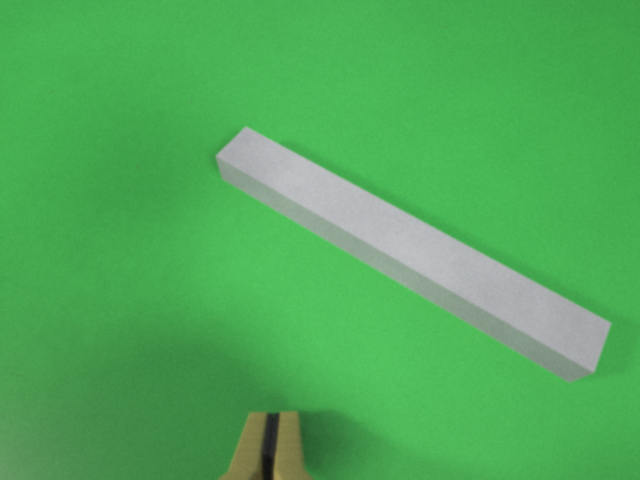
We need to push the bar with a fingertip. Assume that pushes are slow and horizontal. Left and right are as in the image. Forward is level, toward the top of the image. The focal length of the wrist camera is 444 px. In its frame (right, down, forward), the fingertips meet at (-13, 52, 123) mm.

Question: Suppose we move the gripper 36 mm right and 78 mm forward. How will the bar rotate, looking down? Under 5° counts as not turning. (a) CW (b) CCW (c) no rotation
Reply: a
